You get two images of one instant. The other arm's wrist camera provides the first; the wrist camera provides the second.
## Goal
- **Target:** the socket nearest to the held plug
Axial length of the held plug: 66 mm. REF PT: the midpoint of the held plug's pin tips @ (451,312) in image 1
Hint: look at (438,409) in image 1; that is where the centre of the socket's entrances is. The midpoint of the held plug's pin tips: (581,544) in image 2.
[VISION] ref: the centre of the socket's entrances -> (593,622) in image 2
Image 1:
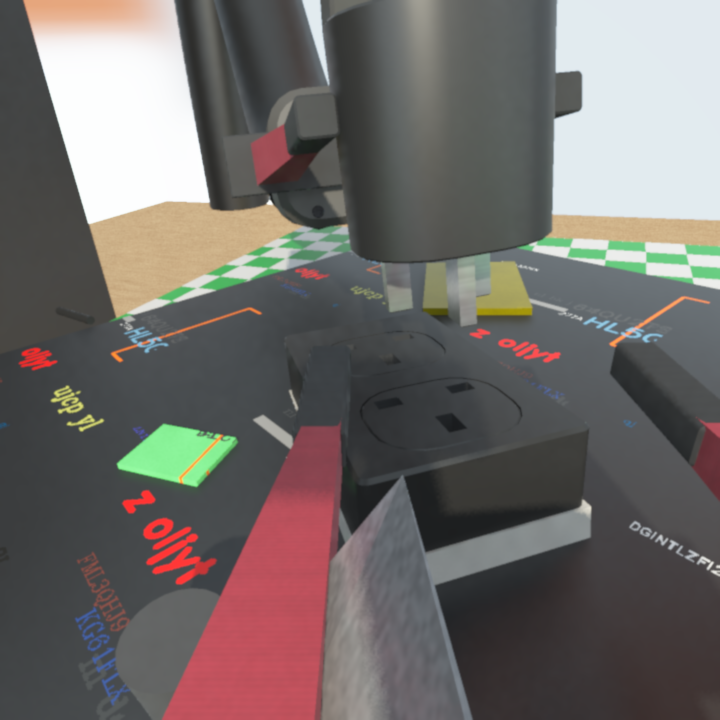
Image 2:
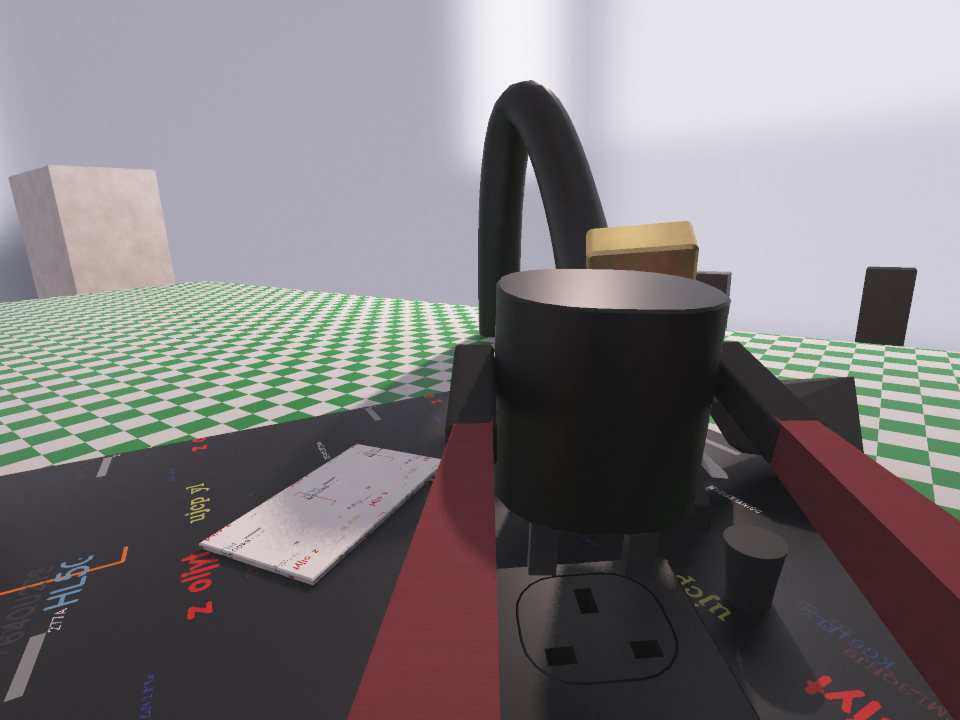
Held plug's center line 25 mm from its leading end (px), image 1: (445,212)
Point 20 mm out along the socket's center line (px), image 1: (436,340)
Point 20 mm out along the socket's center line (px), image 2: (597,562)
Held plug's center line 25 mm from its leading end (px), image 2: (590,456)
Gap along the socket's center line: 26.4 mm
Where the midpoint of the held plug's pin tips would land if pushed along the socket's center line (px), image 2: (577,625)
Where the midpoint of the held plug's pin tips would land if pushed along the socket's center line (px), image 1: (453,405)
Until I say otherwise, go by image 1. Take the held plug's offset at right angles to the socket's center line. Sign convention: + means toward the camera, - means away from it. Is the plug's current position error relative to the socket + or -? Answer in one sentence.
The error is -.
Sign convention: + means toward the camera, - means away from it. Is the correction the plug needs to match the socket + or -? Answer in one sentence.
The correction is +.
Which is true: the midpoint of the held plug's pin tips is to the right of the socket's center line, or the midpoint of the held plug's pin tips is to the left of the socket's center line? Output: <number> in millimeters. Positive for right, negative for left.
3.9
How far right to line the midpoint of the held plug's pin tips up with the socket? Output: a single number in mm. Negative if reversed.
-3.9
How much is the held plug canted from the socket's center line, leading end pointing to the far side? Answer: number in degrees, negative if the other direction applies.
1
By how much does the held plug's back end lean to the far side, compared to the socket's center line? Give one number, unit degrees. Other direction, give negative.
-1
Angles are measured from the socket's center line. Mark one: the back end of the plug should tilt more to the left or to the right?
right
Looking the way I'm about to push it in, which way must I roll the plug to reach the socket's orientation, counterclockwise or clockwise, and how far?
Counterclockwise, 5°.
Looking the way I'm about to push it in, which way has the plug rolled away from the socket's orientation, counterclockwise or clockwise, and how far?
Clockwise, 5°.
